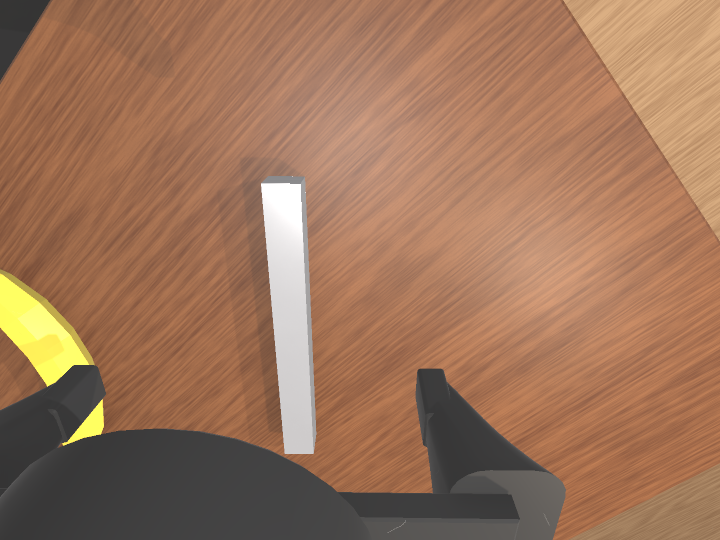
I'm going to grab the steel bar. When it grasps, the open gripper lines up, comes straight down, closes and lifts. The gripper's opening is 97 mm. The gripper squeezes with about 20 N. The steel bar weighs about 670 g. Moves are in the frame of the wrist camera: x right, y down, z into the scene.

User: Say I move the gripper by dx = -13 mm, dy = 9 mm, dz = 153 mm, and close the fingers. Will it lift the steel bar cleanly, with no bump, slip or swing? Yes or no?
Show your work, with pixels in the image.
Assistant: Open fingertips: (222, 334) and (366, 335)
Their height above the table: 9 mm
Way in: clear.
The fingers overlap it by 10 mm from their tips.
Width at the pads: 21 mm
Once gripped, the pads press on it head-on.
Weight: about 670 g
Center of mass: (293, 331), 3 mm horizontally from the middle of where it's gripped
The pads can hold that.
Answer: Yes

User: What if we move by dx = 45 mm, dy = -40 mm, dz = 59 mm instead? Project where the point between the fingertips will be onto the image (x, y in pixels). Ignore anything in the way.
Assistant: (389, 258)

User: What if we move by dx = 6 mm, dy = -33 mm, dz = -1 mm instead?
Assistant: (278, 274)

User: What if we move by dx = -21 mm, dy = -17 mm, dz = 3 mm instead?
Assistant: (195, 326)

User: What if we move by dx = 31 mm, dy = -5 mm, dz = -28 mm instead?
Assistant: (359, 391)
